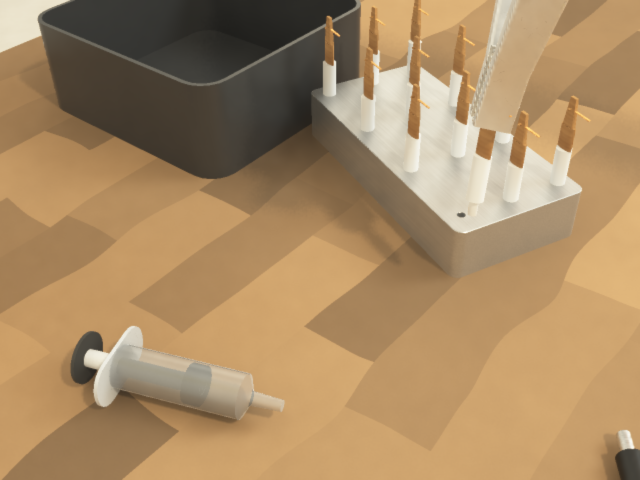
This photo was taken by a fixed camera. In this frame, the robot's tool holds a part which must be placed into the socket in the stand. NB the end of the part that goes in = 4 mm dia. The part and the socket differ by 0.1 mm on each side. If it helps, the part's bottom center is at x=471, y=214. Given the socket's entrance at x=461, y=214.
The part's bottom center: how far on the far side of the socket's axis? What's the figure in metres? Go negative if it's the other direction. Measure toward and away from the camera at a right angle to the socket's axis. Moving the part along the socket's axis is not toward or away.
-0.0313

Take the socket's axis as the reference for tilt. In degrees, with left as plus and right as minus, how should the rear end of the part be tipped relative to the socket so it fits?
+3°

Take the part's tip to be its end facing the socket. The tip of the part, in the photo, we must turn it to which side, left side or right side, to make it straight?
right

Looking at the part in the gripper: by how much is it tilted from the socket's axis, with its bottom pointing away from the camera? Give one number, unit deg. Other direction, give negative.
-12

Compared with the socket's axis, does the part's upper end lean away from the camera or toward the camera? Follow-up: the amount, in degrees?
away, 12°

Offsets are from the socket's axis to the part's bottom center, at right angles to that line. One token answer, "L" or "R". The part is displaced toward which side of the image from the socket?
R

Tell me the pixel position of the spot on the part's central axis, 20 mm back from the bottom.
x=480, y=170

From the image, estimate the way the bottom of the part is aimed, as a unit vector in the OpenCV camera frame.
[-0.08, 0.88, 0.47]

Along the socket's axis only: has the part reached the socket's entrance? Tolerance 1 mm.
no

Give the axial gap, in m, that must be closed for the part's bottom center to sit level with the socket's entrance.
0.0242 m

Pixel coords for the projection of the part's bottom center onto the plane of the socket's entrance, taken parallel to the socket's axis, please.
x=465, y=258

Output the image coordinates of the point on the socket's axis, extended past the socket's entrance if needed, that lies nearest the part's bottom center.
x=466, y=172

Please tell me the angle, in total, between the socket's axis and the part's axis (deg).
12°
